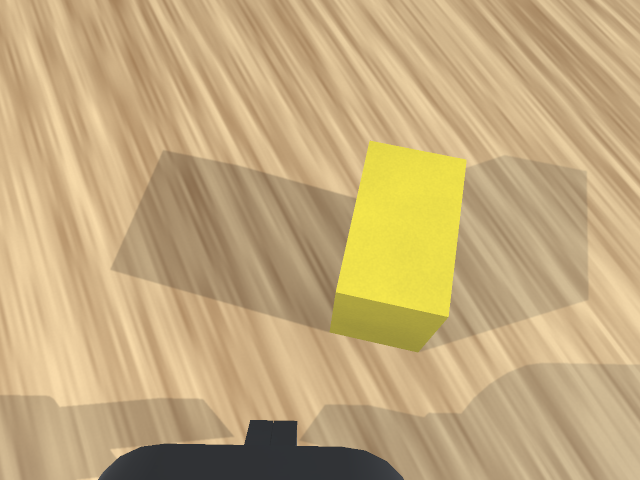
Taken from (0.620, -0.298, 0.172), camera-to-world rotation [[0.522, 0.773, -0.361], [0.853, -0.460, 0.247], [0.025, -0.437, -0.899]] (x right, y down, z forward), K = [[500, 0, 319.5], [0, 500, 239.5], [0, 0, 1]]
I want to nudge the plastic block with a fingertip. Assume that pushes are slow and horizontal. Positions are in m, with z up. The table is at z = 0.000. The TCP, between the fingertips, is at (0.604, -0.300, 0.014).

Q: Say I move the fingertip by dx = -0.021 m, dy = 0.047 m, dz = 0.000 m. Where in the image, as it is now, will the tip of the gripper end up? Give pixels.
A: (364, 300)

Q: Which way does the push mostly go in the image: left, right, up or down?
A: up

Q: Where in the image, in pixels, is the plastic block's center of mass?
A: (394, 250)

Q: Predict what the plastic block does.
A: It slides along with almost no turn.
